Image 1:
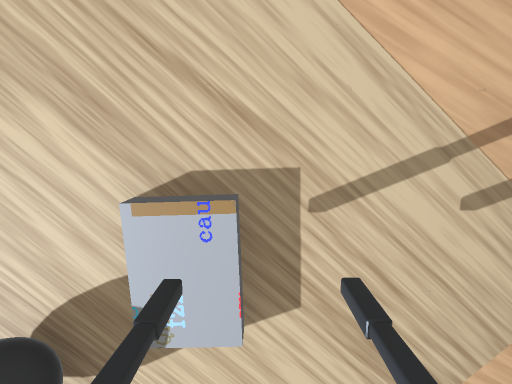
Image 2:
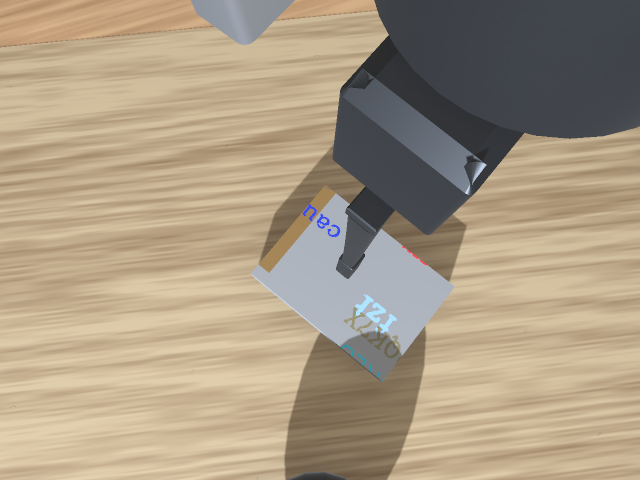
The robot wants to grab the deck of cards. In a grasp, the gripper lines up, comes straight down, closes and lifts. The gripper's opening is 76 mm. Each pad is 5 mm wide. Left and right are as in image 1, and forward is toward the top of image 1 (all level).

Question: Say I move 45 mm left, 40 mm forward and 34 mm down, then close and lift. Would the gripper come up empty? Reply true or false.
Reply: true
